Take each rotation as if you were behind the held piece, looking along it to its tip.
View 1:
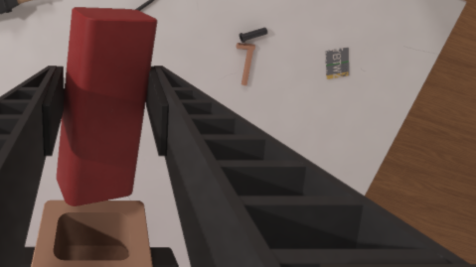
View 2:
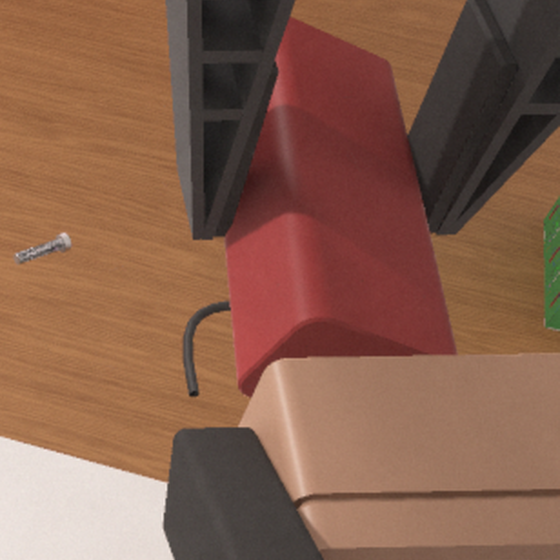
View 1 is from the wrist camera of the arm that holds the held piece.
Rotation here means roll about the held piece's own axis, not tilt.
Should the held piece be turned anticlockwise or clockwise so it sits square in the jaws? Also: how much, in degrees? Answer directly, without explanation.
22 degrees clockwise
